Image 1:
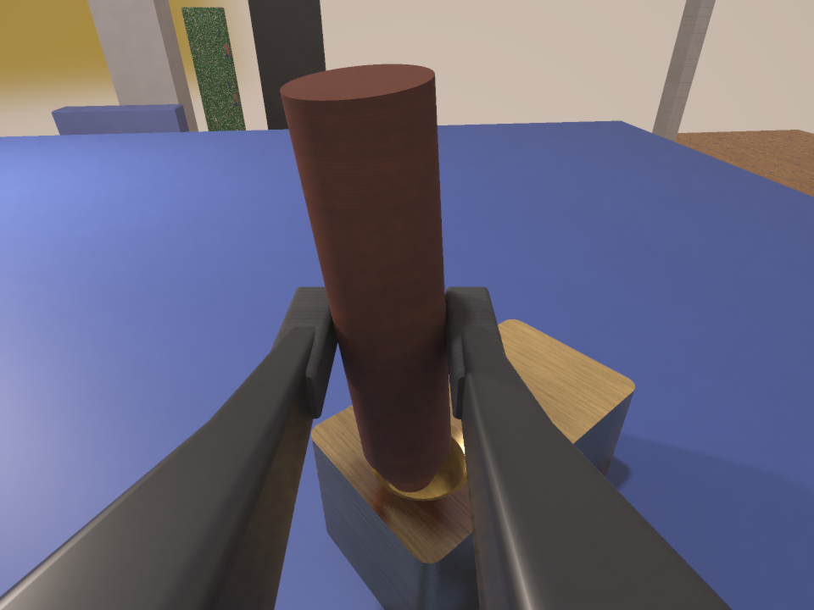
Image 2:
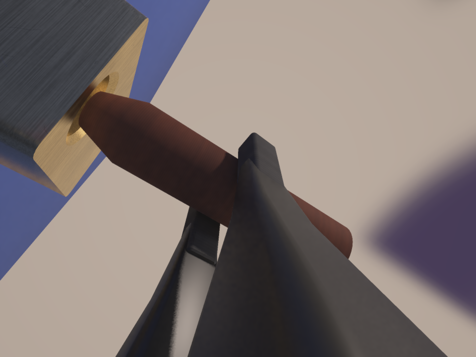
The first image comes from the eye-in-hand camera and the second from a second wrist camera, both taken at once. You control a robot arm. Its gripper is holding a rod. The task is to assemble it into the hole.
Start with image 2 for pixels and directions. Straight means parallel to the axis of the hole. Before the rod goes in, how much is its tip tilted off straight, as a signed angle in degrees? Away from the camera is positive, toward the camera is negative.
+7°

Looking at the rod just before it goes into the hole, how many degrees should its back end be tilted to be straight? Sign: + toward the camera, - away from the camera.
-7°

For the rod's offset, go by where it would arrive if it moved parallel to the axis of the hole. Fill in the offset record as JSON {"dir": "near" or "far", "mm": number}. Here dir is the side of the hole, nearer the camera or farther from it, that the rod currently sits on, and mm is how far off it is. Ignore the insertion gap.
{"dir": "near", "mm": 6}

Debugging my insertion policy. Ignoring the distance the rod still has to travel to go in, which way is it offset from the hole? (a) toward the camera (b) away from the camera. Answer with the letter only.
a
